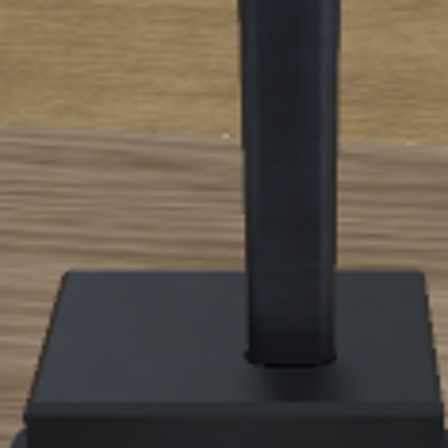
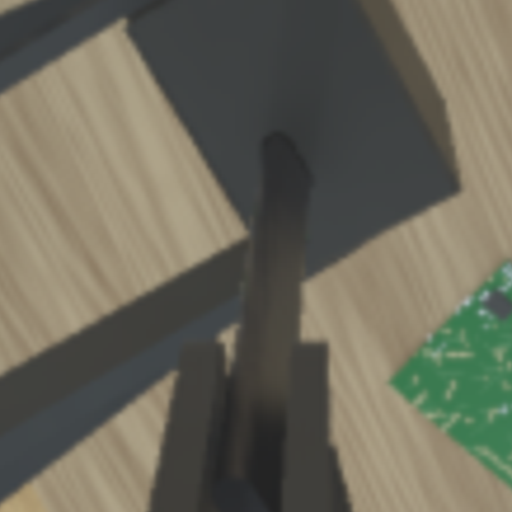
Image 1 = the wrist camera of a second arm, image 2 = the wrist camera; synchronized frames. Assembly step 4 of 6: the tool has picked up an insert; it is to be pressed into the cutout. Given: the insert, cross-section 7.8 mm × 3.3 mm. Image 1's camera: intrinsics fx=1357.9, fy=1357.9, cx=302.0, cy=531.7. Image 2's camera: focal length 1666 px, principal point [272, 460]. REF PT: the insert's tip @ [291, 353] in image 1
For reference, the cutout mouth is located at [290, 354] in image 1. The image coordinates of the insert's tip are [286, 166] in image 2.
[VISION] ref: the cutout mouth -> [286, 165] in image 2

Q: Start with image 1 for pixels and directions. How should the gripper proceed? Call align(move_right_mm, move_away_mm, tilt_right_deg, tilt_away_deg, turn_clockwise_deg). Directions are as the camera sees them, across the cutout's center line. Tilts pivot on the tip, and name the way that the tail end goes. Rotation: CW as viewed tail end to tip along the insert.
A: align(-0.1, 0.0, 0, 0, 0)
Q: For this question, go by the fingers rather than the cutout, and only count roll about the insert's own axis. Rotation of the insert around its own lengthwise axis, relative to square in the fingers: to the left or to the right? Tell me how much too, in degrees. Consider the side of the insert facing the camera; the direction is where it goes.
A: Right, 30°
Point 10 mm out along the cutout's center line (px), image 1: [290, 254]
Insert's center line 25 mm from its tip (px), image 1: [289, 80]
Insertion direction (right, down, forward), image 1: [0.00, 0.77, 0.63]
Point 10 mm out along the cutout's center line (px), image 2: [283, 192]
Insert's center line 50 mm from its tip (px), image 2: [268, 336]
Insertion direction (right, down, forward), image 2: [0.04, -0.46, 0.89]
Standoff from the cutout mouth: 0.2 mm
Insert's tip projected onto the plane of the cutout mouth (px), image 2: [286, 165]
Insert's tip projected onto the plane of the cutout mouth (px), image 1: [291, 354]
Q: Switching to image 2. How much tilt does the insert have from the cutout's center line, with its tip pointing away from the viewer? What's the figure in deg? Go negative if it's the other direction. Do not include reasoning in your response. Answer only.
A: 0
